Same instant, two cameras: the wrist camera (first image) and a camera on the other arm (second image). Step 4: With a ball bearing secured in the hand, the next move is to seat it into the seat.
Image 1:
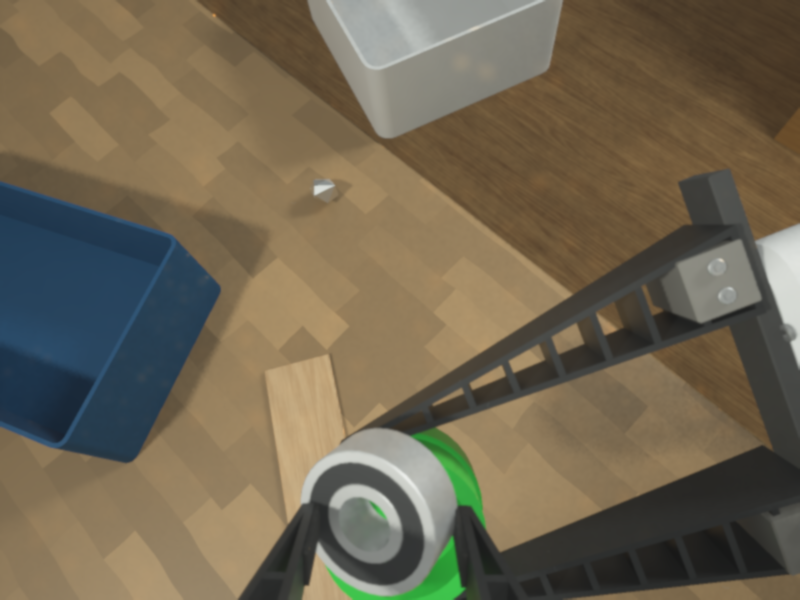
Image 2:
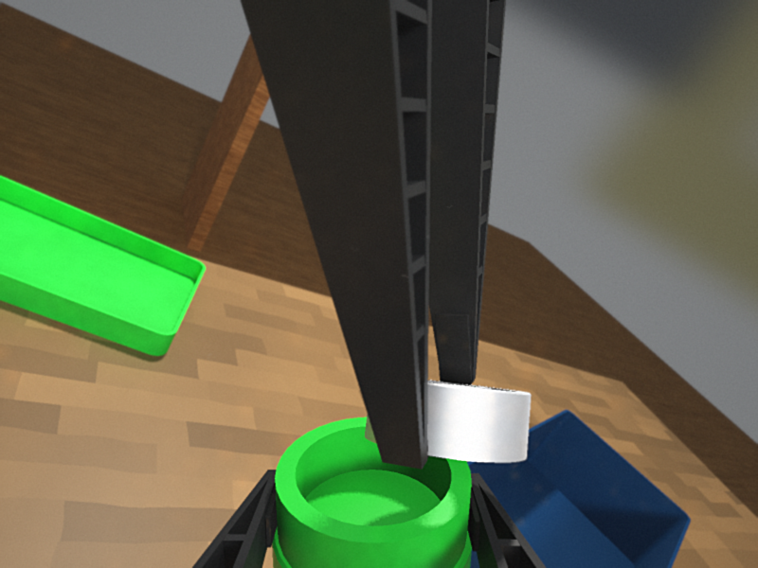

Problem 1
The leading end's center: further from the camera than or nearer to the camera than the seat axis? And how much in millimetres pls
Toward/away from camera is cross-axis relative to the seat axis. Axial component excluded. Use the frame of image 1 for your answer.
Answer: Nearer, 16.8 mm
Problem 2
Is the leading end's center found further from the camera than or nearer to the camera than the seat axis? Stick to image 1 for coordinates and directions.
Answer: Nearer
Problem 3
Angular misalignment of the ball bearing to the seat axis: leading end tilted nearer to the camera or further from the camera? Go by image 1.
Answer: Nearer
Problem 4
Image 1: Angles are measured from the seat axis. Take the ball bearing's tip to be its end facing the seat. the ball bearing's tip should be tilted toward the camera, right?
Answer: no
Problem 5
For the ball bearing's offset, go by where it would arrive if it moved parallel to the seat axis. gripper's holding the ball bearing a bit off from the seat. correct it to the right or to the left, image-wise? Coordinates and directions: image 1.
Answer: to the right
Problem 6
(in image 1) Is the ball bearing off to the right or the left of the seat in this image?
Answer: The left
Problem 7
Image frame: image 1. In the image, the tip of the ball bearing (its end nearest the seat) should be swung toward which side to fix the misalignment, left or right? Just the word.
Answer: left
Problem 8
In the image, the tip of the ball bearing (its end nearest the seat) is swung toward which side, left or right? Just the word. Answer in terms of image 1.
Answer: right
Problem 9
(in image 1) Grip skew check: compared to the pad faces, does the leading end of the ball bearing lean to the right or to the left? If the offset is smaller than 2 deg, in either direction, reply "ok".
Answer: Right
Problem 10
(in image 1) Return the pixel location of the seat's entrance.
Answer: [403, 536]
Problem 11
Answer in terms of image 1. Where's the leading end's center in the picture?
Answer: [390, 496]
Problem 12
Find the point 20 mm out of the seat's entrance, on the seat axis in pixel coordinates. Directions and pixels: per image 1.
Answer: [404, 576]
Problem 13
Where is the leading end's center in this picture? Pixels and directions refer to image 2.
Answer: [443, 445]
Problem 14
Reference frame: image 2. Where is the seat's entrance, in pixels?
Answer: [373, 469]
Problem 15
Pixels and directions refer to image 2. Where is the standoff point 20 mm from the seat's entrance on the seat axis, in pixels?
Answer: [374, 399]
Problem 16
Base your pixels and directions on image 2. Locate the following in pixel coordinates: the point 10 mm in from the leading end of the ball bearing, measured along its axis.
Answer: [447, 403]
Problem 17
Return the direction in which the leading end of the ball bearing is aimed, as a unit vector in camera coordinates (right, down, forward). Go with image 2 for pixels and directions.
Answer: [-0.11, 0.98, -0.15]
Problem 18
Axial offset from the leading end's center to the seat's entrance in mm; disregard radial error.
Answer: 9.5 mm
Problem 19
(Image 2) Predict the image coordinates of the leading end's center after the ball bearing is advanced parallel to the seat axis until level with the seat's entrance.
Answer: [441, 478]
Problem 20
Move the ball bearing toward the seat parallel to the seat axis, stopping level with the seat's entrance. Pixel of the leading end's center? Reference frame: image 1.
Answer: [390, 481]
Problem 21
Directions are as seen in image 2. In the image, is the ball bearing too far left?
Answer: No
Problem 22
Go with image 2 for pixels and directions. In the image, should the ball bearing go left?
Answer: Yes
